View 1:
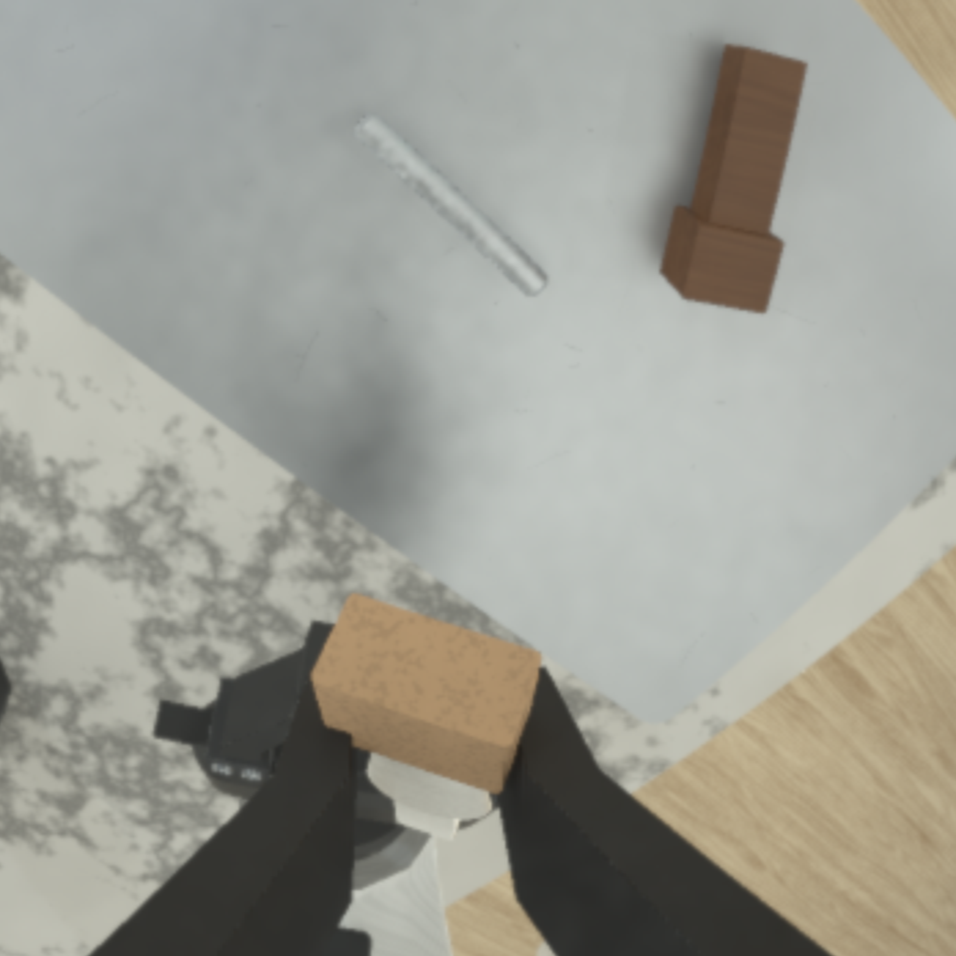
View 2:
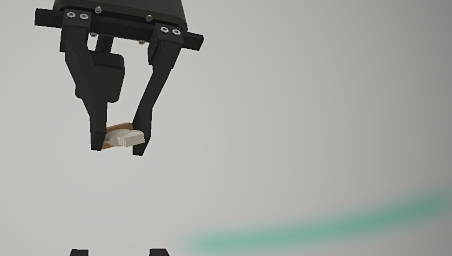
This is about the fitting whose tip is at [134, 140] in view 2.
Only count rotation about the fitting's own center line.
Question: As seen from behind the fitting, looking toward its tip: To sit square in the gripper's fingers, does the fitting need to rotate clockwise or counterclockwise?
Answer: counterclockwise
